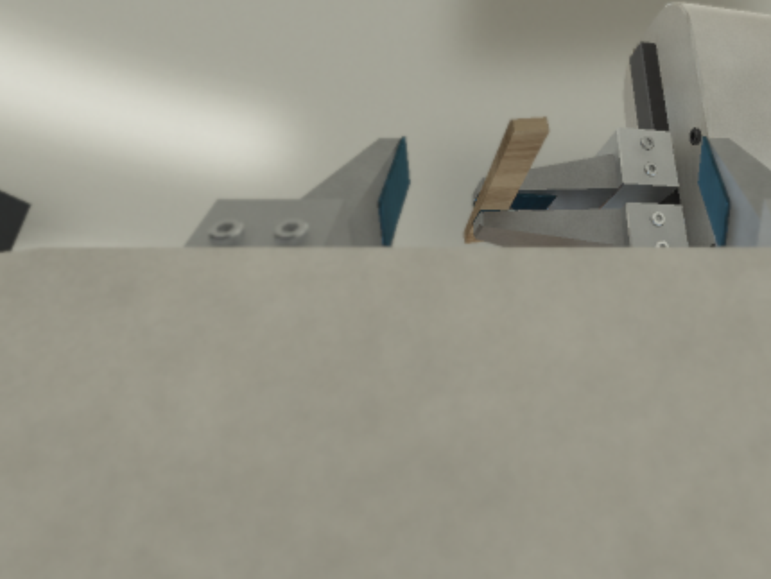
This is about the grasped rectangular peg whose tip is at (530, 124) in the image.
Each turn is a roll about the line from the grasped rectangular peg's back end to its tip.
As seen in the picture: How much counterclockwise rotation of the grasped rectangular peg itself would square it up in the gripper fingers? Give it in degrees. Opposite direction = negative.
-8
